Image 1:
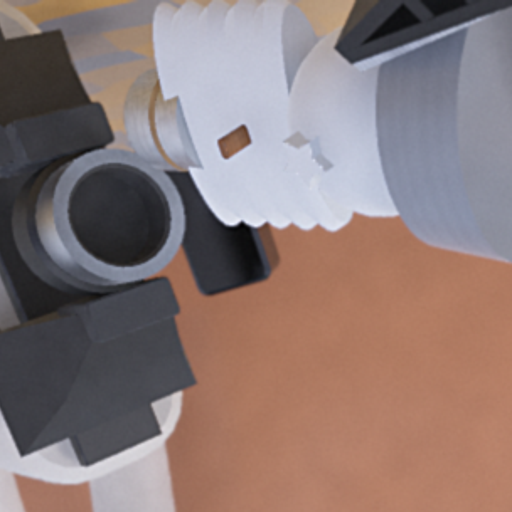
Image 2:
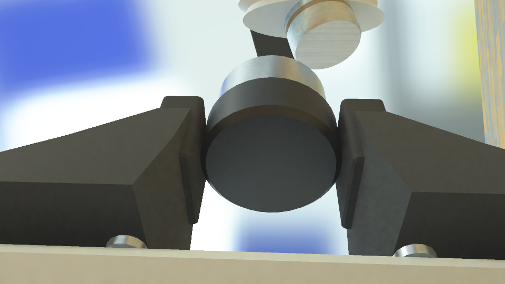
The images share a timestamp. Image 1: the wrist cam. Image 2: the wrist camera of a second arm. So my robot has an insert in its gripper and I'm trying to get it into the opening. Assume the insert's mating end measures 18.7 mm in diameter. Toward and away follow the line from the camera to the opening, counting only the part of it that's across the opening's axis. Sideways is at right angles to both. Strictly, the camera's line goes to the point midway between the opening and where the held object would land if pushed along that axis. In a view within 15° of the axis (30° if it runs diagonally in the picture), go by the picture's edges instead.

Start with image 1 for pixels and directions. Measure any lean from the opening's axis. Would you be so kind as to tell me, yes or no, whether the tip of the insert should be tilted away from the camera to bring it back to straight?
Yes
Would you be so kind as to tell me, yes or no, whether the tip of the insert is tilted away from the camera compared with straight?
No
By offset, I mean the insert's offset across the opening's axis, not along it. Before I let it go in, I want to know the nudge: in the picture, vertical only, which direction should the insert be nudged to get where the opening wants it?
Down
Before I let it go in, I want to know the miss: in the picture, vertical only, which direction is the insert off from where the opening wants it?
Up
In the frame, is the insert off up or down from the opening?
up
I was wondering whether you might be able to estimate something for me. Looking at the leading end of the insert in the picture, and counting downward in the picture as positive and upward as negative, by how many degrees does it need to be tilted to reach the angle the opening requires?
+16°
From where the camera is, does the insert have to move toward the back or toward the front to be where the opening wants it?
front
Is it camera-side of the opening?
No.
